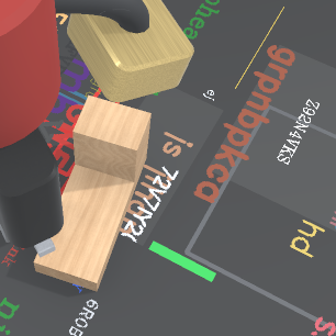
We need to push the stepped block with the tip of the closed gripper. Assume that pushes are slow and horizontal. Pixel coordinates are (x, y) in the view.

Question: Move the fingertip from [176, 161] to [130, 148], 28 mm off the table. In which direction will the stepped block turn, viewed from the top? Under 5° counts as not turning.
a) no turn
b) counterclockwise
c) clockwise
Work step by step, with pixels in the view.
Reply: In the view, it goes mostly left.
The center of mass is at [101, 178]. Projected to the push's height, it's at [101, 171].
The push's line passes above the center of mass.
Pushing left, above the center of mass, turns it counterclockwise.
Answer: b
